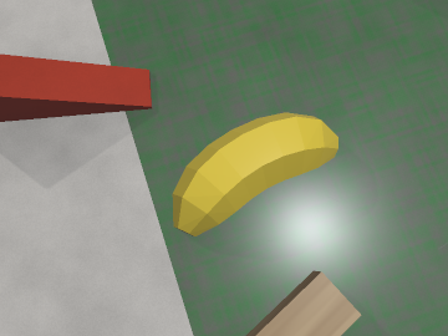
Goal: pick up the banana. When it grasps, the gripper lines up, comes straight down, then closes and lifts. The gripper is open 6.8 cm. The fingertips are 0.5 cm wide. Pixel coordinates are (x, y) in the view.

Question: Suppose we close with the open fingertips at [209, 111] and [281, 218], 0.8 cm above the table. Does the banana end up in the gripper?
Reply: Yes.
